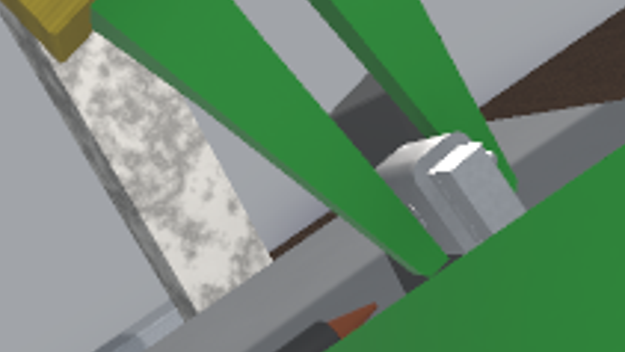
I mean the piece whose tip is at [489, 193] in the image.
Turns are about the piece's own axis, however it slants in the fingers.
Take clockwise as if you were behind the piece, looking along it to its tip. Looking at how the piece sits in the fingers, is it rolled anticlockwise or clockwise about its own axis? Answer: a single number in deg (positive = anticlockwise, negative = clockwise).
5.2

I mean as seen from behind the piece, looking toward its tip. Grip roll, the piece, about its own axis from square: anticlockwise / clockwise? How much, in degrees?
5.2 deg anticlockwise
